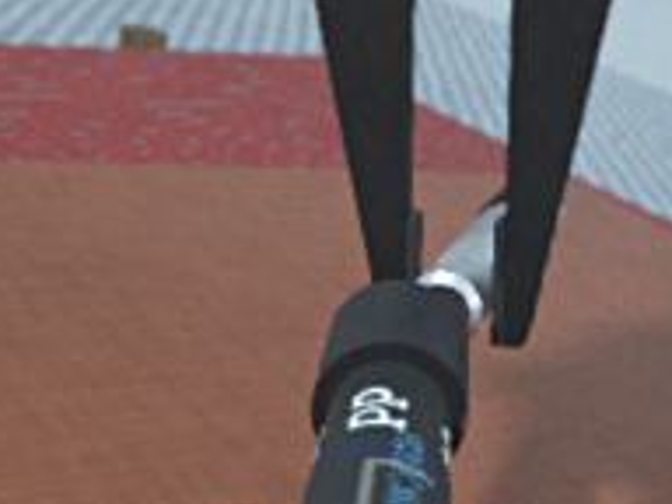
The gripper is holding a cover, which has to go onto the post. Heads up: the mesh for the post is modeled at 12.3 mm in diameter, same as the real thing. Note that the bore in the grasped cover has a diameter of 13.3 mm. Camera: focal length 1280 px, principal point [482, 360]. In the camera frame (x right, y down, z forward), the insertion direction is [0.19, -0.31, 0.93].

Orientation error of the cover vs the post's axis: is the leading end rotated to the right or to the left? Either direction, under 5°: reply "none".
Left

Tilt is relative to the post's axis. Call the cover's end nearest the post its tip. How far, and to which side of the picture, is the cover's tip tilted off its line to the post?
12° to the left

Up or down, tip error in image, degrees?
Up 6°
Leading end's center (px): [398, 344]
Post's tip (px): [440, 313]
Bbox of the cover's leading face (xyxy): [328, 279, 468, 407]
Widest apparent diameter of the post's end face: 61 px
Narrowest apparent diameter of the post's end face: 57 px
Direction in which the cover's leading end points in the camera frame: [-0.01, -0.41, 0.91]
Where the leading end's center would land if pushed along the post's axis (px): [426, 312]
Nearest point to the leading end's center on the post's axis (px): [414, 344]
